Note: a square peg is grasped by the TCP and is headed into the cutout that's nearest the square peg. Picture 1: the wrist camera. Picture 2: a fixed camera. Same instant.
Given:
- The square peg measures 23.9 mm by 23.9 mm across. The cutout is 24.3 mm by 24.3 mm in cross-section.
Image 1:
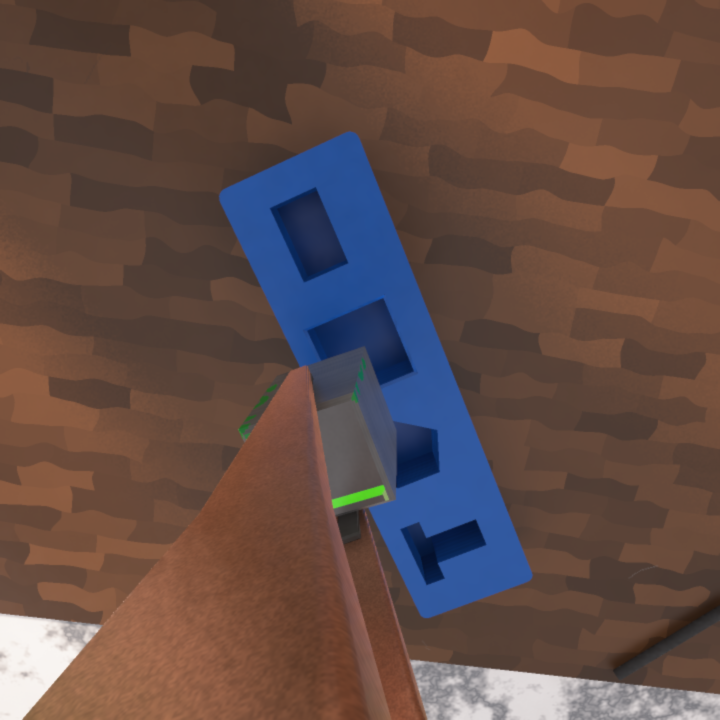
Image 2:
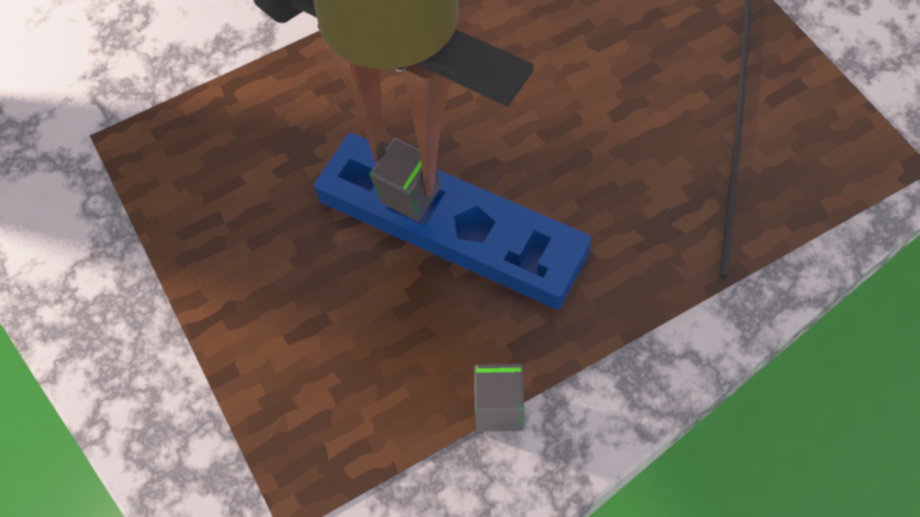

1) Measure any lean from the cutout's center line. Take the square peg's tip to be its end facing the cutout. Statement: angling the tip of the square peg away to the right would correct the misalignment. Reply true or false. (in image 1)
false
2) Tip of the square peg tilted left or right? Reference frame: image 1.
Right
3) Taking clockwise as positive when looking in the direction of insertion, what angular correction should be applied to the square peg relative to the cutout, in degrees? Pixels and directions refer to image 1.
-3°
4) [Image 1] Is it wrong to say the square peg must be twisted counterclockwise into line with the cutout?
No
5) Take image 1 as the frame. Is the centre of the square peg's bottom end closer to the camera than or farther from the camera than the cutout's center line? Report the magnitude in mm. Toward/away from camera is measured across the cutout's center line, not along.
7 mm farther
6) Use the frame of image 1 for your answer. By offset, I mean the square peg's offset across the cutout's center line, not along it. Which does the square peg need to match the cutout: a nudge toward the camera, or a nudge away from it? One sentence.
It needs a nudge toward the camera.
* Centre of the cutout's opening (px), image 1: x=361, y=352
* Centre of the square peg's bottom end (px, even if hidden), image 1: x=337, y=401
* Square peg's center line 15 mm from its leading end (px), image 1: x=330, y=425
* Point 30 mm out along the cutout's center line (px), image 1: x=364, y=384
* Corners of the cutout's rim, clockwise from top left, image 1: x=306, y=331, x=383, y=298, x=414, y=372, x=340, y=402
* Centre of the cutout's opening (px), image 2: x=415, y=199
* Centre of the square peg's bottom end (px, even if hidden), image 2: x=411, y=195
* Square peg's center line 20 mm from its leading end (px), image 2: x=405, y=177
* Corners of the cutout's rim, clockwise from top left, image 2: x=407, y=174, x=445, y=191, x=424, y=224, x=386, y=207
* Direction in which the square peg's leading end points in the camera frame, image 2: [0.10, 0.40, 0.91]
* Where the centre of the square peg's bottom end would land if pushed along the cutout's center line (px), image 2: x=414, y=215
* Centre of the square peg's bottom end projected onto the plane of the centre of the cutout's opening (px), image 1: x=339, y=376
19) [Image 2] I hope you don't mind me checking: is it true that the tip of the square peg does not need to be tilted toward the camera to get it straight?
No
